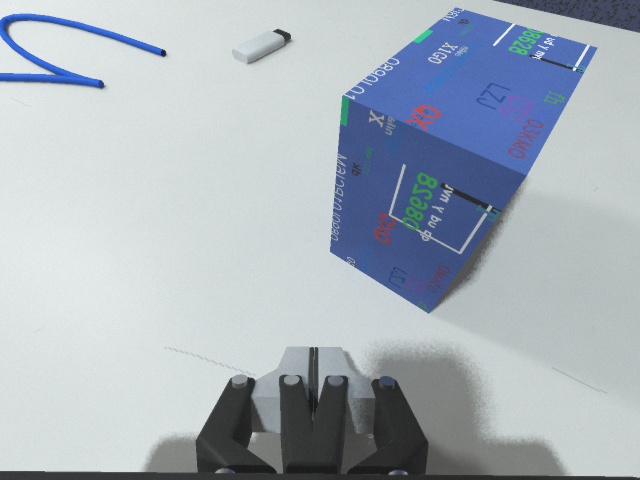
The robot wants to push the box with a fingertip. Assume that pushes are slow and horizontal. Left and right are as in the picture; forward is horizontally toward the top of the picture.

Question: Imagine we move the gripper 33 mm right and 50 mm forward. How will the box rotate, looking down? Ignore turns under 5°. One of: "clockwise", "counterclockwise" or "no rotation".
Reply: no rotation

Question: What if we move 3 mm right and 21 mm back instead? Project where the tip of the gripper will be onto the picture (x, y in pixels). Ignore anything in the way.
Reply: (323, 425)

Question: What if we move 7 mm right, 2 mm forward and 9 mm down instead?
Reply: (330, 362)

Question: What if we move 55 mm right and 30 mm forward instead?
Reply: (445, 288)
